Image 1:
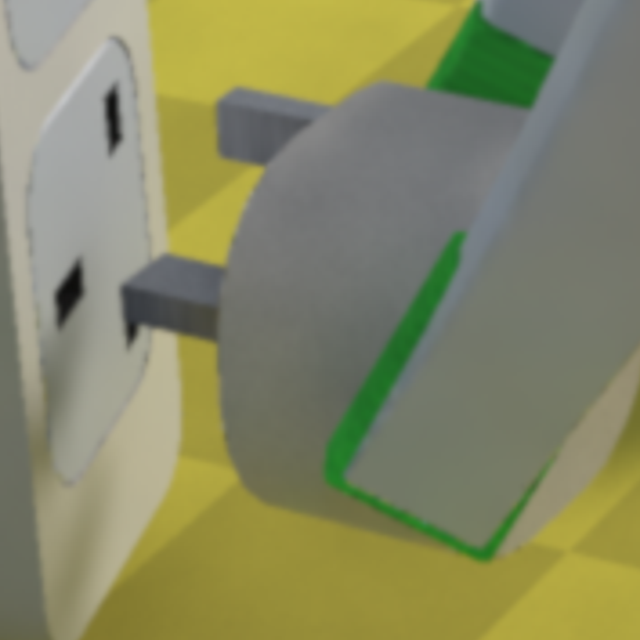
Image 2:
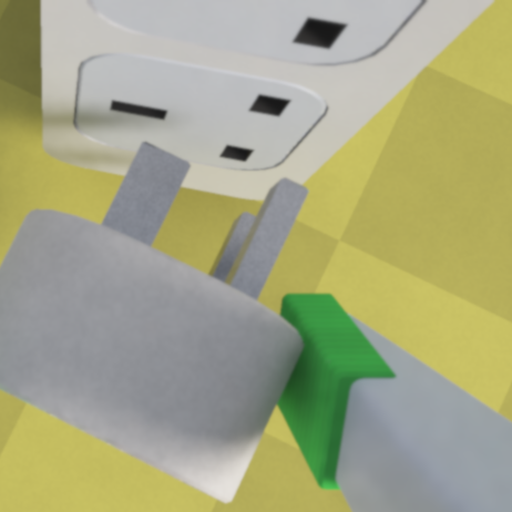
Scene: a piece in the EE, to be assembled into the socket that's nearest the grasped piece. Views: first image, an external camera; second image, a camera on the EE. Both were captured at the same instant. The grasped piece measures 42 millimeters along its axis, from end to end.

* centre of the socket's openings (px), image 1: [93, 259]
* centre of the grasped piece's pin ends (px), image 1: [179, 255]
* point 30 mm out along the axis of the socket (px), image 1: [382, 279]
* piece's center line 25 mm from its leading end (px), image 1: [395, 305]
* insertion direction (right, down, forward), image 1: [-0.95, -0.03, 0.31]
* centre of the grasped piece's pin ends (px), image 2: [211, 176]
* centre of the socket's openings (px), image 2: [188, 119]
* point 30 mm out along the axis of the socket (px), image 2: [150, 315]
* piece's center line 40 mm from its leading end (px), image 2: [92, 417]
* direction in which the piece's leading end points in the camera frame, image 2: [0.45, -0.89, 0.10]
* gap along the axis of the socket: 0.74 cm
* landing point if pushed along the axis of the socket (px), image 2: [220, 129]
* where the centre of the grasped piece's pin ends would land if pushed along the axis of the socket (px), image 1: [110, 250]
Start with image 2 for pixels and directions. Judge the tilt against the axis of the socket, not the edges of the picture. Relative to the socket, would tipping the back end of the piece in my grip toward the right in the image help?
Yes
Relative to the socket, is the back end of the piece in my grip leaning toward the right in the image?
No
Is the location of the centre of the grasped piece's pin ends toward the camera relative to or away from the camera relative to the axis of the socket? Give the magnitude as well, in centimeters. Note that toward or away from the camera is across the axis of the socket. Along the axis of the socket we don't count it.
away, 0.22 cm
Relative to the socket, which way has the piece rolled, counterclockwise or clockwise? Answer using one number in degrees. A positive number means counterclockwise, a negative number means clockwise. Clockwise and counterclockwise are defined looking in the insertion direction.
-1.7
